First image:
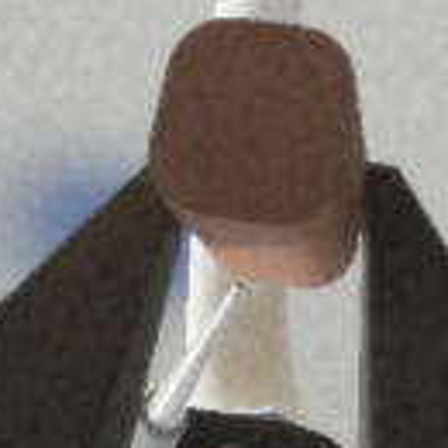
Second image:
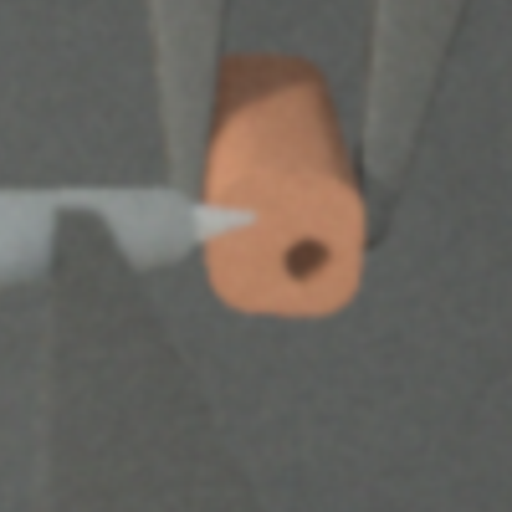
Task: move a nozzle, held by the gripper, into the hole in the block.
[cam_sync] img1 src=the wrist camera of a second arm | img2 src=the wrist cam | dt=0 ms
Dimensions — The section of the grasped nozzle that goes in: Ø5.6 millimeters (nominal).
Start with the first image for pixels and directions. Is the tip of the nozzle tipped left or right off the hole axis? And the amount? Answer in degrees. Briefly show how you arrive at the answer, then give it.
Tip at (239, 285)
30 mm back along its center line: (178, 388)
If it were straight, that would be at (264, 316)
The difference has a component of 77.8 px left
At about 6.24 px/mm, that's 77.8 / 6.24 = 12.5 mm
Its back end leans asin(12.5 / 30) = 25° that way, so its tip points right
Final answer: 25 deg right

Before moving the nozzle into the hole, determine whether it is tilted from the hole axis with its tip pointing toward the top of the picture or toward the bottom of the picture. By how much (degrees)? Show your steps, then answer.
Tip at (239, 285)
30 mm back along its center line: (178, 388)
If it were straight, that would be at (264, 316)
The difference has a component of 75.5 px toward the bottom of the picture
At about 6.9 px/mm, that's 75.5 / 6.9 = 10.9 mm
Its back end leans asin(10.9 / 30) = 21° that way, so its tip points toward the top of the picture
Final answer: 21 deg up

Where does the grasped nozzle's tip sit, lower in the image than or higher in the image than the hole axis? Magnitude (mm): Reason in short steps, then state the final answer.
Tip at (239, 285), hole at (314, 186)
Gap along the axis ≈ 11.2 mm
Pushed straight in, it lands at (228, 271)
Its miss has a component of 83.3 px toward the bottom of the picture
Scale that way ≈ 7.77 px/mm
Offset = 83.3 / 7.77 = 10.7 mm
Final answer: 10.7 mm lower

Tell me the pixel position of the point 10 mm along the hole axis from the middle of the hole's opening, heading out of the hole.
(319, 203)

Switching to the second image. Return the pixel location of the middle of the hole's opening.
(308, 261)

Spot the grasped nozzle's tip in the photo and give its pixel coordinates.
(252, 217)

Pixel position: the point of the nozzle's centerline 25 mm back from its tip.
(197, 222)

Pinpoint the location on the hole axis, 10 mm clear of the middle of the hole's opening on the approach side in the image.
(316, 302)

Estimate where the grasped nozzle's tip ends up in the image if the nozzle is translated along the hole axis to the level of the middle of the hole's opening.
(245, 175)
